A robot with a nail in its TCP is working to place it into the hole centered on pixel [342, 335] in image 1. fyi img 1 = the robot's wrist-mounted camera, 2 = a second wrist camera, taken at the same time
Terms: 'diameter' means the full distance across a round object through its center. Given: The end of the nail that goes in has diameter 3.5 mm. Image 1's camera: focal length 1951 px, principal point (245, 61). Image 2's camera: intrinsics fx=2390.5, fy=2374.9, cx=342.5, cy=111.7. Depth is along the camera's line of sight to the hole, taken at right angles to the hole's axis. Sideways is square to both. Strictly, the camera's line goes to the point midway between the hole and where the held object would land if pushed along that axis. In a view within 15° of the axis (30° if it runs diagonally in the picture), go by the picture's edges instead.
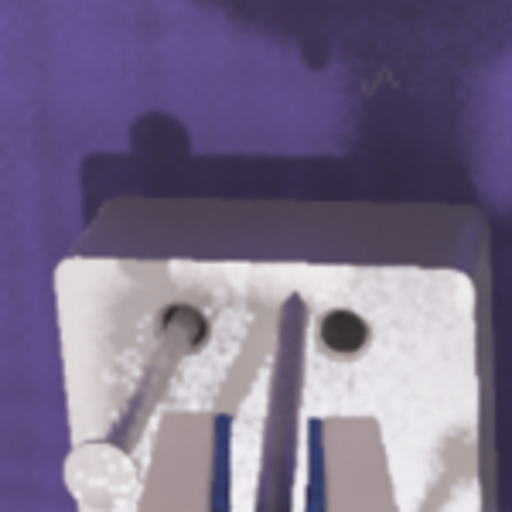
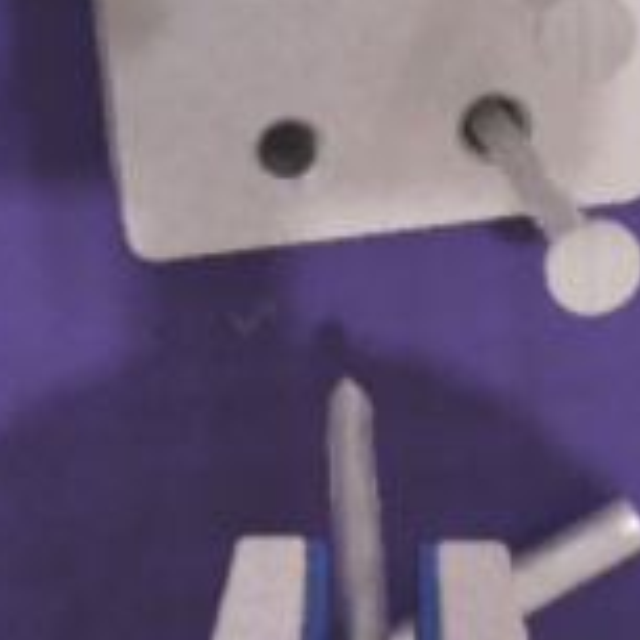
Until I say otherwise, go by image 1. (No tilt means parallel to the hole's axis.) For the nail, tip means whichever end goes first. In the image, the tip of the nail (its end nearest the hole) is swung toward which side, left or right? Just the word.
left
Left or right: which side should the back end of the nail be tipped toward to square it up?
Left
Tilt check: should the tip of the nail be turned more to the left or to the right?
right
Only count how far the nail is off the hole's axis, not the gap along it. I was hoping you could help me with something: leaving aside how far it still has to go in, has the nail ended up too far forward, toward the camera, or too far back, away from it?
forward
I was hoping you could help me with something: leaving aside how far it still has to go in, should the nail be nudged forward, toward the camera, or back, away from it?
back
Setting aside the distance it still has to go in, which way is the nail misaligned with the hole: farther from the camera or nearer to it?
Nearer
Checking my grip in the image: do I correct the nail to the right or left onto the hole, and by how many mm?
Right, 6.5 mm
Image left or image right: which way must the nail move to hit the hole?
Image right
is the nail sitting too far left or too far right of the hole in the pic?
too far left
